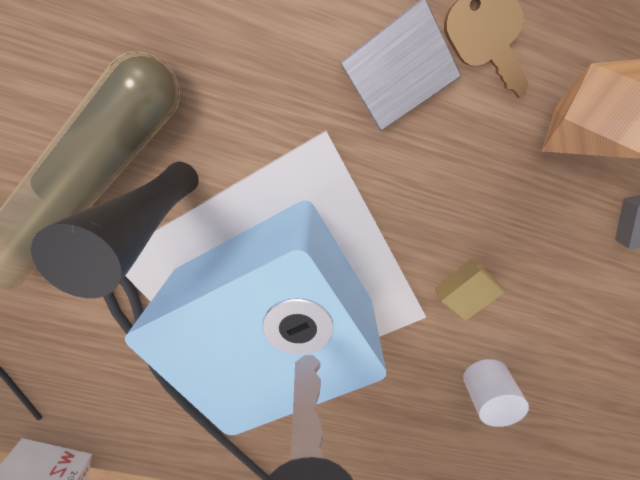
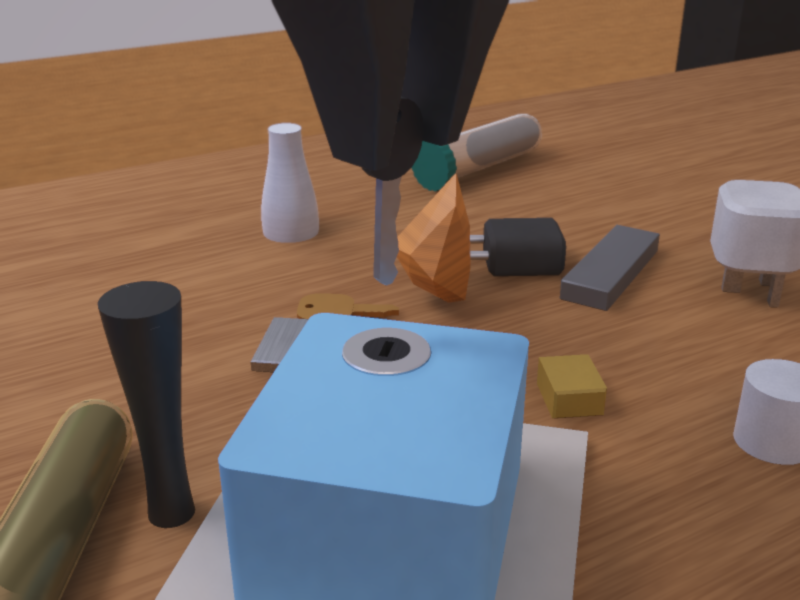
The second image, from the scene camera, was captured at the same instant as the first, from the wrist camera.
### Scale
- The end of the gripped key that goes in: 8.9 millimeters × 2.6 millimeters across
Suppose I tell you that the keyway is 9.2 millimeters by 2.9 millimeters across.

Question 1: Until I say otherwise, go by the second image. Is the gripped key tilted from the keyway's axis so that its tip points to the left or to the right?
left
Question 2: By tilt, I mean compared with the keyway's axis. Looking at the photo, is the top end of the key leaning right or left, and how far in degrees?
Right, 2°
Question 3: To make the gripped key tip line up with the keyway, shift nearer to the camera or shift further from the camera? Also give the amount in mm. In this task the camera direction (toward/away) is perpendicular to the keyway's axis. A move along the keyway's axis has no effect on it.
6.9 mm nearer
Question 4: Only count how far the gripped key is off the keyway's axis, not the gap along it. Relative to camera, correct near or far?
Near
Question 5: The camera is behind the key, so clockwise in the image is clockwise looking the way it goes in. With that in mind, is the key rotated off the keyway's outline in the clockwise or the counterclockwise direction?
It's rotated off in the clockwise direction.
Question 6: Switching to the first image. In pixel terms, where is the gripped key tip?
[308, 357]
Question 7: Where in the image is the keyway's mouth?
[297, 329]
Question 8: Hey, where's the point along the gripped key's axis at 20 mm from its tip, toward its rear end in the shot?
[308, 412]
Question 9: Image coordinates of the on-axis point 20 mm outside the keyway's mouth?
[293, 369]
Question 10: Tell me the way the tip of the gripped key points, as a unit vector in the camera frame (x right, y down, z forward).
[-0.04, -0.48, 0.88]
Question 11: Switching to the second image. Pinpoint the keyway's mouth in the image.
[386, 349]
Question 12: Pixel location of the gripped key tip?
[386, 283]
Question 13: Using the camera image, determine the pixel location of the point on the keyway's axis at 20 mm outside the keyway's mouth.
[385, 291]
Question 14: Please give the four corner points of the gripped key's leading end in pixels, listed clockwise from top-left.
[380, 282], [386, 280], [392, 283], [386, 285]
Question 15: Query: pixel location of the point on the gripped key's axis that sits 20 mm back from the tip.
[388, 221]
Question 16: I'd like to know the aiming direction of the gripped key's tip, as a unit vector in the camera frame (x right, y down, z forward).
[-0.04, 0.89, 0.45]
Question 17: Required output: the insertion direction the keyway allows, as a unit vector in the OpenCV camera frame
[0.00, 0.88, 0.47]
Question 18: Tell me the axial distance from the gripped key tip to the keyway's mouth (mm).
19.3
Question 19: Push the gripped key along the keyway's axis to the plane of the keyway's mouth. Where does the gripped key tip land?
[386, 337]
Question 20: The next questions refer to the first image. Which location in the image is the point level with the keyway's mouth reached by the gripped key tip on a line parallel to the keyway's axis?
[310, 319]
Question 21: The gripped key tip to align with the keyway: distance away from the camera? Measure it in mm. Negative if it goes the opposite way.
5.0
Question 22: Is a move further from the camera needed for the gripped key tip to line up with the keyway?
yes
